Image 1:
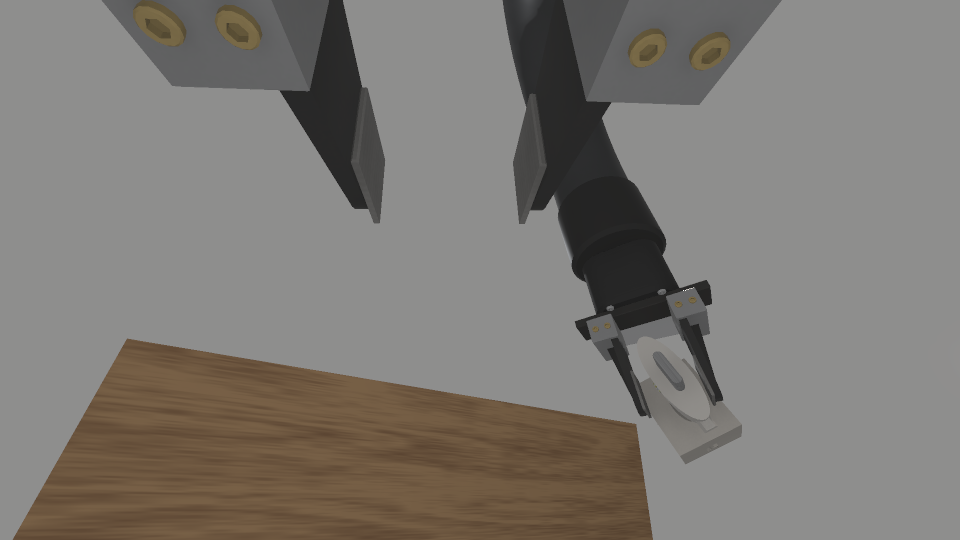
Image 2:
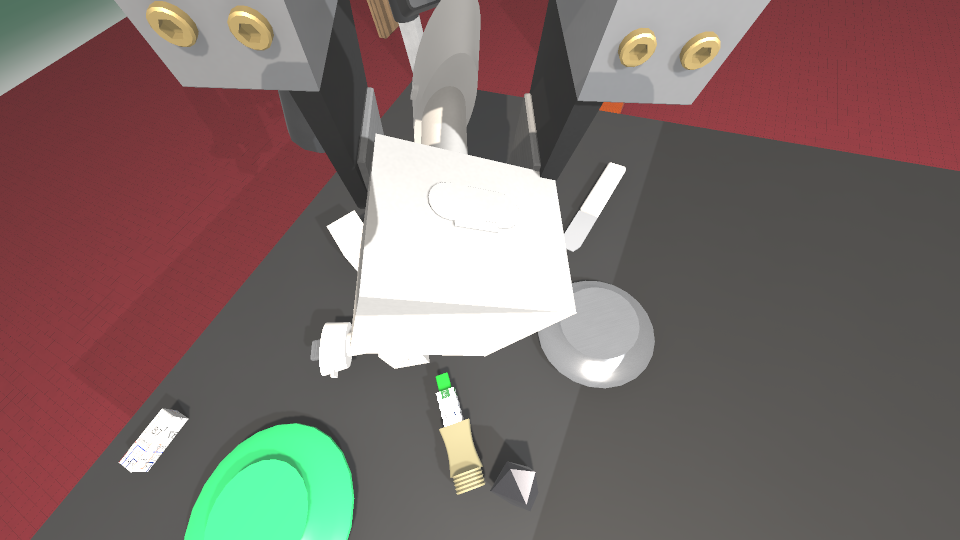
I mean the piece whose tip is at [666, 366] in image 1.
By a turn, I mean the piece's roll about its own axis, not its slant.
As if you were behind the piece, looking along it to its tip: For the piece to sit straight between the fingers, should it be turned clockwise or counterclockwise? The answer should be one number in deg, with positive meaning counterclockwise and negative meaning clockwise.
16
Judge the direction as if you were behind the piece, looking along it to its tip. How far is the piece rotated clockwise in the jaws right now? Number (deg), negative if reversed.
16
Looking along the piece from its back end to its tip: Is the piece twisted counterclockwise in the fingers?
no
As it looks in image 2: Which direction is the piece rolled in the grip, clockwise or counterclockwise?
clockwise
